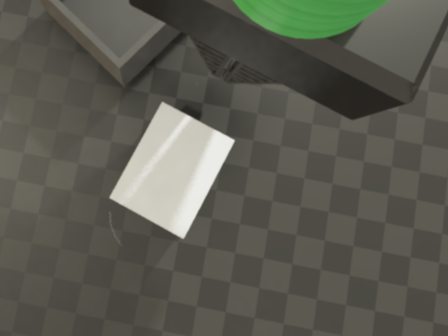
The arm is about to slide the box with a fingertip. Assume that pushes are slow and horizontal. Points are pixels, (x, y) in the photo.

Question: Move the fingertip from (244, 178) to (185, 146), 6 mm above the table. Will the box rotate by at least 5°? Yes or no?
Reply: Yes
